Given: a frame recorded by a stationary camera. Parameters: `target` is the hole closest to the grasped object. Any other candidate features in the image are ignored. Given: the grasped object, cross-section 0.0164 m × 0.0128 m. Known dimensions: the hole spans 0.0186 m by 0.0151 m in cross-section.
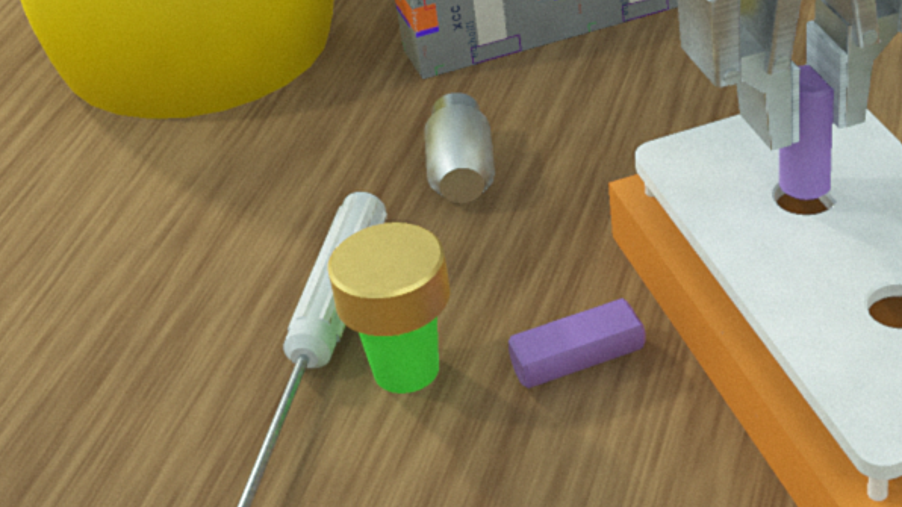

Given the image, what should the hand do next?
It's lined up and straight, so slide it straight in.
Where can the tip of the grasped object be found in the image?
[806, 184]
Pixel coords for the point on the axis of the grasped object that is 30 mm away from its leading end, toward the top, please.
[807, 102]
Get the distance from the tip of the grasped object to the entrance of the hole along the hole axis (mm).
3.6 mm
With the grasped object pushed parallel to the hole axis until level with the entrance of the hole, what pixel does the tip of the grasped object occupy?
[805, 194]
